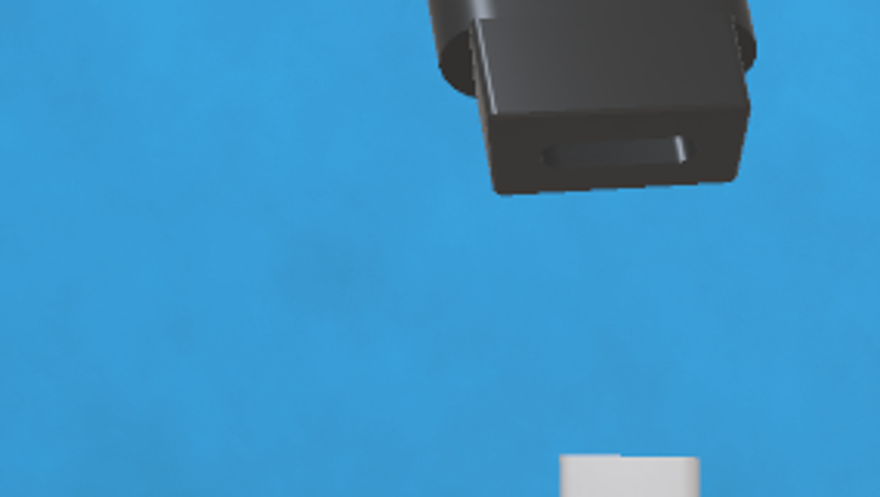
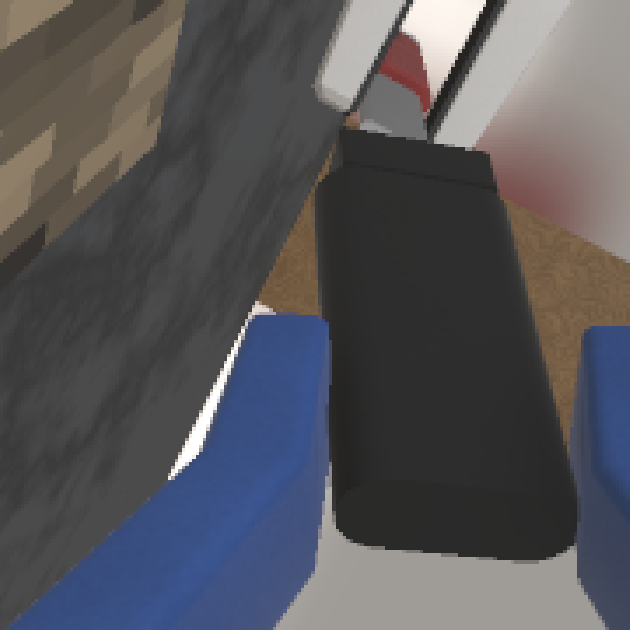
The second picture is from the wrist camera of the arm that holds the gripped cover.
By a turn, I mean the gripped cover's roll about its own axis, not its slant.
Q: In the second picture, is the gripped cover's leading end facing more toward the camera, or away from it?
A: Away
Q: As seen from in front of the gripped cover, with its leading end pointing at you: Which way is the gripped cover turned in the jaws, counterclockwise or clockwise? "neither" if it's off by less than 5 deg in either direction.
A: Counterclockwise
